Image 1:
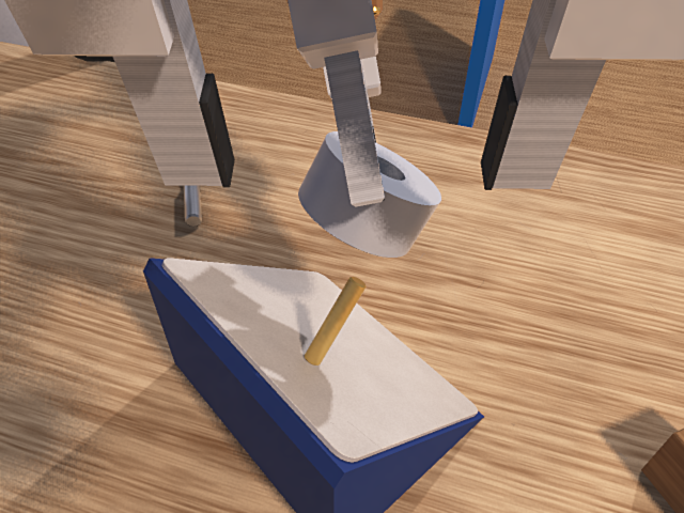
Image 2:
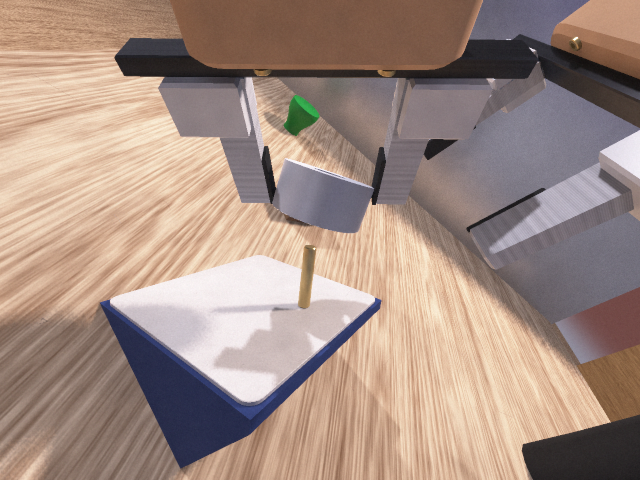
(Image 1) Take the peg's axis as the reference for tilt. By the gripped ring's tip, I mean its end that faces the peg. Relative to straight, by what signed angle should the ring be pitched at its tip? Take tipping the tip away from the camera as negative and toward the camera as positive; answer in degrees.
+11°

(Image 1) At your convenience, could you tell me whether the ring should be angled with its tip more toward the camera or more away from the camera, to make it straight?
Toward

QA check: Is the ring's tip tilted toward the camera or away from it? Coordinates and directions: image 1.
The tip is tilted 11° away from the camera.

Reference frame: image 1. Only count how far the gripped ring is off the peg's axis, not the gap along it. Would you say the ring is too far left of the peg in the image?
Yes

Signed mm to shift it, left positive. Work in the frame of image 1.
-12.0 mm
